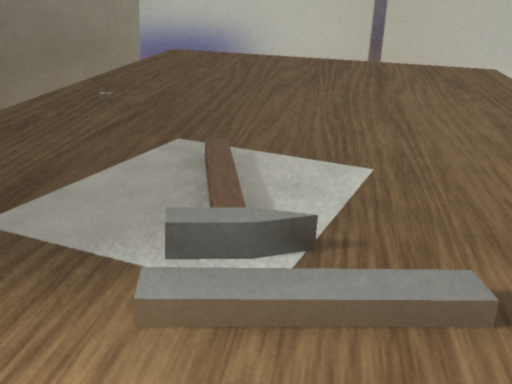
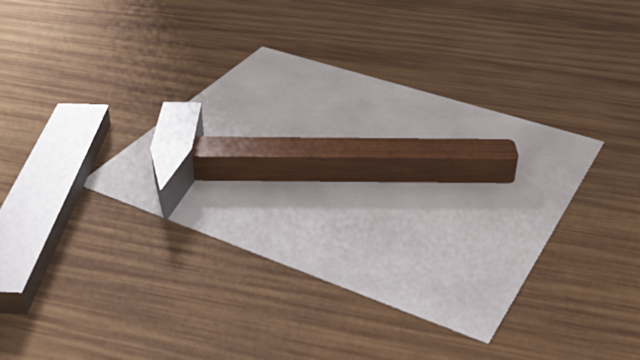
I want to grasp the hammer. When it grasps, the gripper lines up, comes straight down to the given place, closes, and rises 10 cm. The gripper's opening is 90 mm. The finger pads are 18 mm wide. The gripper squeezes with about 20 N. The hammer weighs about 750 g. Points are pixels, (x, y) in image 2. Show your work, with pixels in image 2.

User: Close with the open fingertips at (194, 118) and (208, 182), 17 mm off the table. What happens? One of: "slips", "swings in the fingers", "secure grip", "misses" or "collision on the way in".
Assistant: Way in: a finger hits the hammer at (182, 106).
Answer: collision on the way in
